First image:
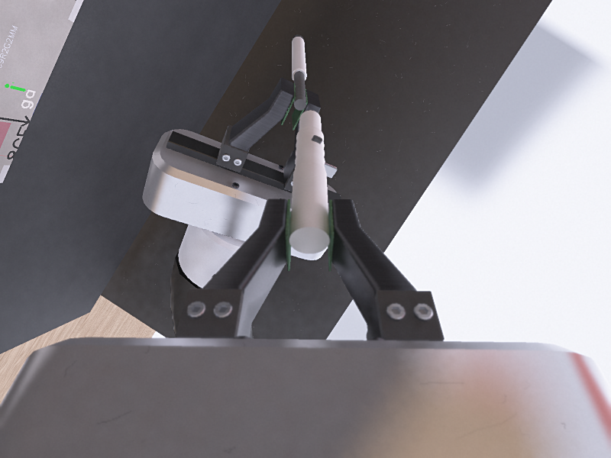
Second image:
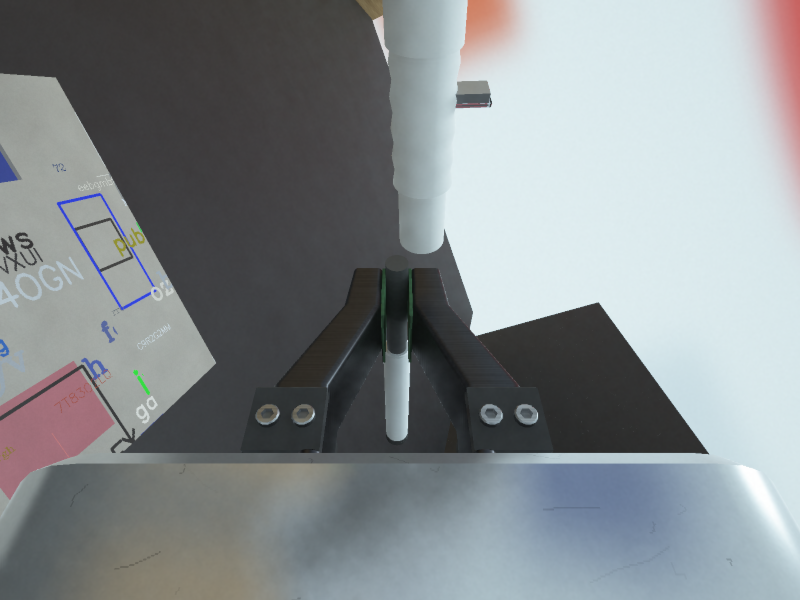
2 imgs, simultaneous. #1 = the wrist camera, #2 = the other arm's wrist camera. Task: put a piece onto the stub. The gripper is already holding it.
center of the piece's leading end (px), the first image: [310, 120]
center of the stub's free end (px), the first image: [300, 104]
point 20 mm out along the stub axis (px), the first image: [300, 120]
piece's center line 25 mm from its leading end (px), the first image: [310, 142]
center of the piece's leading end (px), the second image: [421, 239]
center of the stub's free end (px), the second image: [396, 263]
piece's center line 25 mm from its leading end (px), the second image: [422, 165]
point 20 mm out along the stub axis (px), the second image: [396, 210]
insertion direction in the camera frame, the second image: [0.00, 0.68, 0.73]
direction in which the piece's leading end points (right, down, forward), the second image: [0.03, 0.66, 0.75]
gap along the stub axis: 10.7 mm
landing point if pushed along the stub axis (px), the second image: [420, 266]
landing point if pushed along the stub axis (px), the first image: [309, 111]

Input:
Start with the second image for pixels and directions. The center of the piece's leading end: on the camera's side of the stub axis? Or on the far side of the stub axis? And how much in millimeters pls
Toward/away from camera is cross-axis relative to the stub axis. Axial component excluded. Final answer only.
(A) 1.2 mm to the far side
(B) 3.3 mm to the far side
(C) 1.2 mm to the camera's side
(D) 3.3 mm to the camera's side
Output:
C

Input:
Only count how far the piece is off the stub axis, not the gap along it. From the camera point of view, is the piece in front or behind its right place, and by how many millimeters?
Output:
In front, 1.2 mm

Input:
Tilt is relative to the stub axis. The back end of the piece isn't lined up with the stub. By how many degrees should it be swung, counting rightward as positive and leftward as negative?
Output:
+2°

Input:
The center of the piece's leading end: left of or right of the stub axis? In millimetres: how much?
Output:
7.2 mm right

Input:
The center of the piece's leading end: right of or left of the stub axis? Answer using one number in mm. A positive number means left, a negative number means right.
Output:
-7.2

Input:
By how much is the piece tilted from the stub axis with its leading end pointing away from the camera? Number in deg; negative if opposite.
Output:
+2

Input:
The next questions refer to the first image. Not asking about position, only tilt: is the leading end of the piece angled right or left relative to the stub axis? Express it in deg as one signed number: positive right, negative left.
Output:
+2

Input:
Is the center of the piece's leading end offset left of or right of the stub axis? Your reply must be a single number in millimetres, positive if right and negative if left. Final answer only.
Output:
+5.5

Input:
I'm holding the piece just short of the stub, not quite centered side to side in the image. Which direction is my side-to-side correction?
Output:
Leftward.
